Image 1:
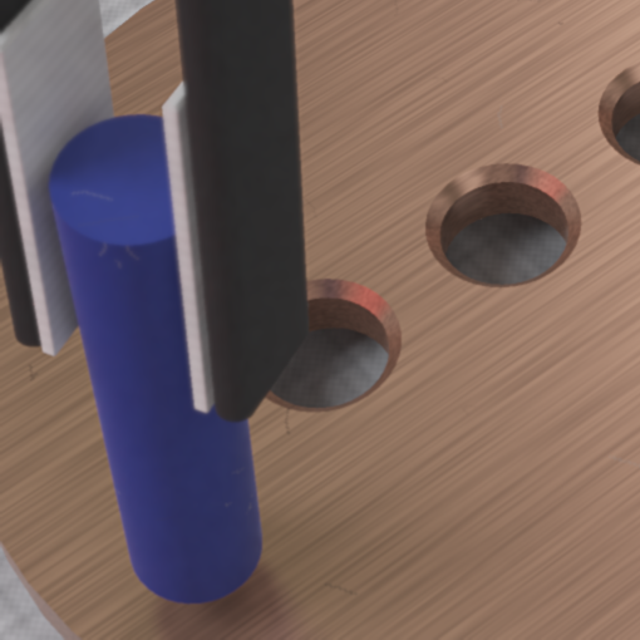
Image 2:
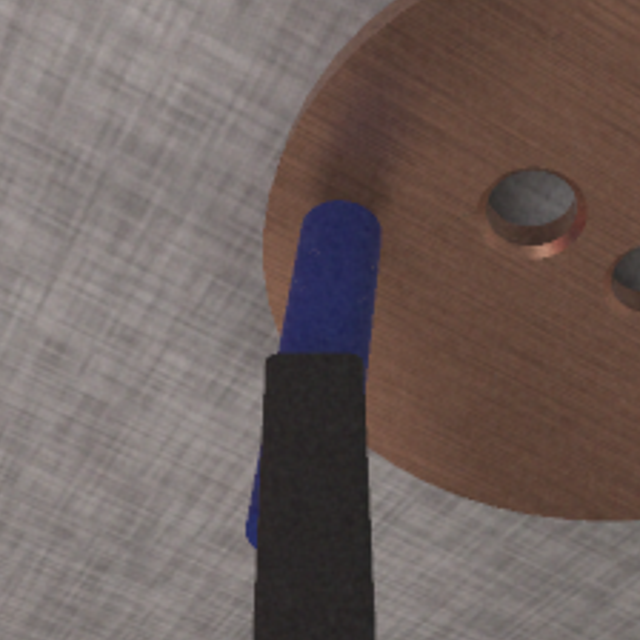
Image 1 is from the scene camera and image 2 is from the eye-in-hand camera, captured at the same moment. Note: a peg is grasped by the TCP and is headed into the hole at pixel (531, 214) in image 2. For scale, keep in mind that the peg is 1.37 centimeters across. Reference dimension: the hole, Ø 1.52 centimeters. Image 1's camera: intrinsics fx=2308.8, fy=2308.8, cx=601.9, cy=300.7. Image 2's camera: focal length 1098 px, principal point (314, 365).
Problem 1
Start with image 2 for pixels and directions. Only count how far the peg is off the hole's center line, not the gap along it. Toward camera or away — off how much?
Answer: 2.2 mm away from the camera.
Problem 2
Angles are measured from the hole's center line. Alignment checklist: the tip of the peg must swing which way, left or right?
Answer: right
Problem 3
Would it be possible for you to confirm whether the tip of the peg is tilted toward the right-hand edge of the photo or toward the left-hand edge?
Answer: It is tilted toward the left-hand edge.
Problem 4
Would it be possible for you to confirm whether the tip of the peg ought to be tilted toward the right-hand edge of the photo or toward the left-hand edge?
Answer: It ought to be tilted toward the right-hand edge.
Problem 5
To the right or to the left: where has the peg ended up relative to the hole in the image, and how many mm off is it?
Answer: To the left, 31.3 mm
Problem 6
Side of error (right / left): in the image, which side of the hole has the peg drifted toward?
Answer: Left
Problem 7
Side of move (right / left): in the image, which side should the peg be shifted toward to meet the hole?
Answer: Right
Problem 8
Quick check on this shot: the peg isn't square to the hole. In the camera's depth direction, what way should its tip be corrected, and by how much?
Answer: Away from the camera, 5°
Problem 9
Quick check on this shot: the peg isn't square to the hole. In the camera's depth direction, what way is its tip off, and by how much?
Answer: Toward the camera, 5°
